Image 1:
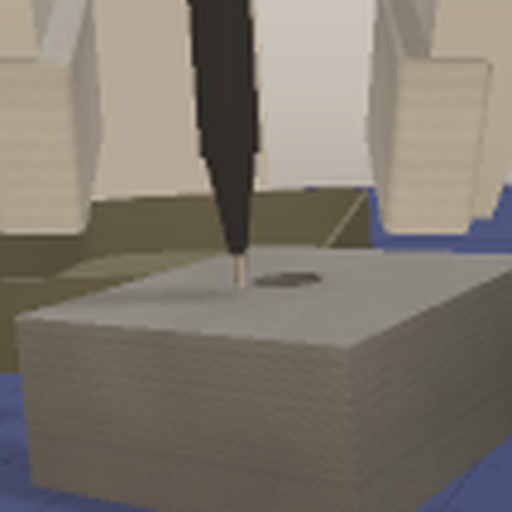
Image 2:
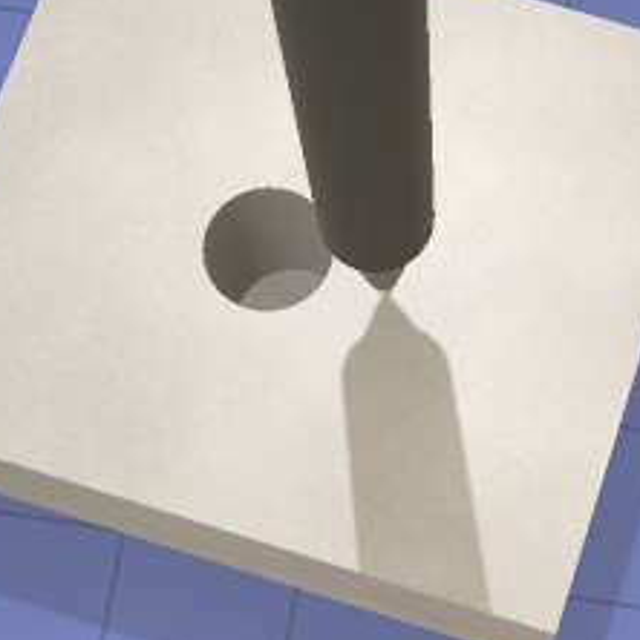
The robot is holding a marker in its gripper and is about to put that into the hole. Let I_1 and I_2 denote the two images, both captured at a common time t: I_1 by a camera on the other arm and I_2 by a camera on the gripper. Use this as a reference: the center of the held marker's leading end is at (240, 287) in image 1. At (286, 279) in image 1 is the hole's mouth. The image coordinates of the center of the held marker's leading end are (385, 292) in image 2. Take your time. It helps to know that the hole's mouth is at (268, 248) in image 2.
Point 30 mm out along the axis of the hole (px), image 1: (278, 149)
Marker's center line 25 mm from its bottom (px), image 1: (232, 174)
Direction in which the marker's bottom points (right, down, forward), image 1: [0.07, 0.99, 0.16]
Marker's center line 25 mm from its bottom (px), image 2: (377, 229)
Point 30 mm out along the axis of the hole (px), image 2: (242, 167)
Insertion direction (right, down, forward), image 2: [-0.01, 0.27, 0.96]
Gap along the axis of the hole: 1.4 mm
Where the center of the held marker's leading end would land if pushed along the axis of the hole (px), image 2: (385, 295)
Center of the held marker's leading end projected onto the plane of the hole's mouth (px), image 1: (240, 293)
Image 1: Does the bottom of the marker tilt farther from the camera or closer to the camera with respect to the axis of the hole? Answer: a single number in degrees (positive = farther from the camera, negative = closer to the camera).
0
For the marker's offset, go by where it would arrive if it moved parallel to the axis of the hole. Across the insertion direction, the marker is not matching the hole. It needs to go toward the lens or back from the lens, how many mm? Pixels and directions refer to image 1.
Back from the lens, 12.9 mm.
